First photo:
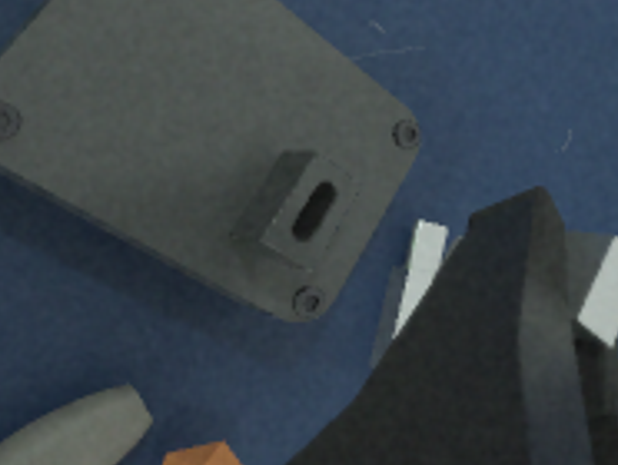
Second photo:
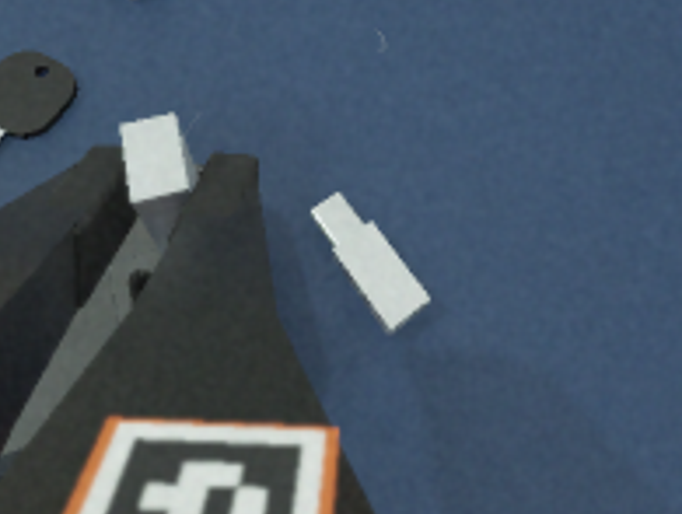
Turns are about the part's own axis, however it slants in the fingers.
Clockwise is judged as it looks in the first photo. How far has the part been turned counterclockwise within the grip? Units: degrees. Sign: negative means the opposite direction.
19

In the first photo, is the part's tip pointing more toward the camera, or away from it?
Away

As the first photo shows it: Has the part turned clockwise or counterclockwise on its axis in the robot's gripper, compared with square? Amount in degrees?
Counterclockwise, 19°

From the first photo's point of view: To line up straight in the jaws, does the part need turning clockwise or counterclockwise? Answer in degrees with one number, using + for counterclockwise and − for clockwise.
-19

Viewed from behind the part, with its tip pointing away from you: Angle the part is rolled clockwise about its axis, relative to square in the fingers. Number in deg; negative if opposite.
-19
